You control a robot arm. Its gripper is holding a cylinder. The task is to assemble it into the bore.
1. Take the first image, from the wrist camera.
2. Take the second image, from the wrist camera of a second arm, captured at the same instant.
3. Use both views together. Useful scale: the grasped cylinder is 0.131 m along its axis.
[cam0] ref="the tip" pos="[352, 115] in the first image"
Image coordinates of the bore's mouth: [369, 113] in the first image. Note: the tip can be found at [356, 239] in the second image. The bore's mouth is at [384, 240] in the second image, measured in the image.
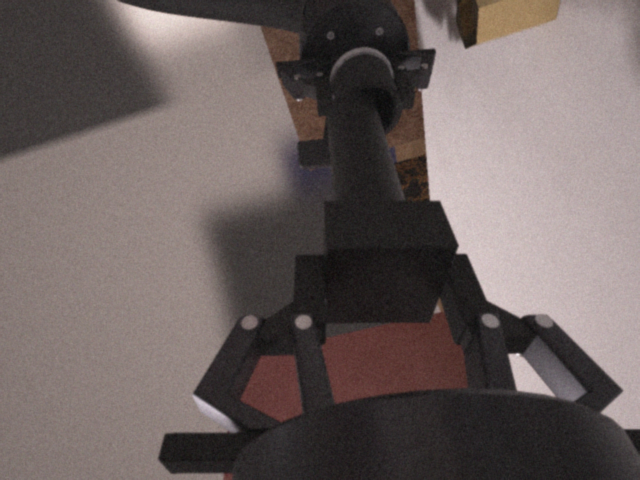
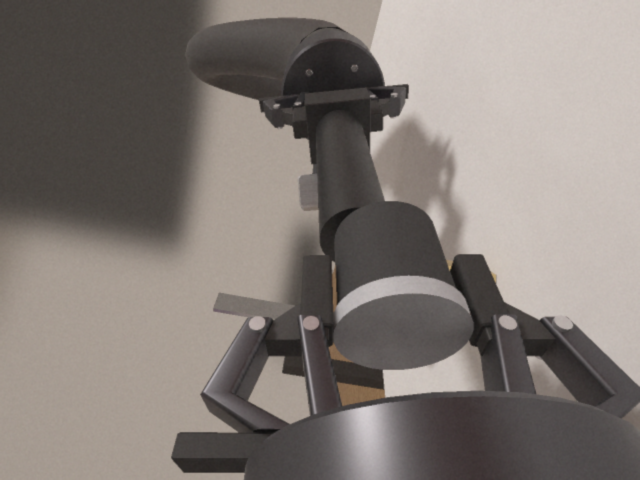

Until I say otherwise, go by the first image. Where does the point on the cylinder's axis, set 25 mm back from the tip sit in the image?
[355, 135]
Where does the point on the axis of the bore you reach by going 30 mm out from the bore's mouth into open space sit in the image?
[377, 142]
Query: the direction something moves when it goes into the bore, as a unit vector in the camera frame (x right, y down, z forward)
[-0.04, -0.75, 0.66]
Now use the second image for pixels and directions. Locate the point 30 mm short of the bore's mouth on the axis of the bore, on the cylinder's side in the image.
[375, 194]
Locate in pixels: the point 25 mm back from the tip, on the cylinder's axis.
[351, 204]
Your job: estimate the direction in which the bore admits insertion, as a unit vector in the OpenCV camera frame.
[-0.01, 0.68, -0.73]
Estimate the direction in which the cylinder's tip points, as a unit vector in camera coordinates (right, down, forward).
[0.01, 0.61, -0.79]
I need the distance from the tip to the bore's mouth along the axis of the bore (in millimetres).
1.5
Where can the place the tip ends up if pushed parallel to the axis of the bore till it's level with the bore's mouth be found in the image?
[357, 241]
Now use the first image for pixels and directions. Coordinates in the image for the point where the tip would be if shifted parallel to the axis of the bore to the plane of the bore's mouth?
[351, 114]
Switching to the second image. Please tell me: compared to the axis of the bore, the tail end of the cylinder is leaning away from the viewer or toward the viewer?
Away
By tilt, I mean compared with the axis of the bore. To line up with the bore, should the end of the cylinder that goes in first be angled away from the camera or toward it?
away
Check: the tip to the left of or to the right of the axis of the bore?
Left
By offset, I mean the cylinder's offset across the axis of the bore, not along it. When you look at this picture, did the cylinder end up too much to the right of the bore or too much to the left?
left
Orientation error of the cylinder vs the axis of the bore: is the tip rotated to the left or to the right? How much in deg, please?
2.5 degrees right
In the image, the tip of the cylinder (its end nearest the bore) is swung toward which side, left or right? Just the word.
right
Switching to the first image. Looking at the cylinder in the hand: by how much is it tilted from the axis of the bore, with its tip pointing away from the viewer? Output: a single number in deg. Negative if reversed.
5.6
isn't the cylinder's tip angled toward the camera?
no
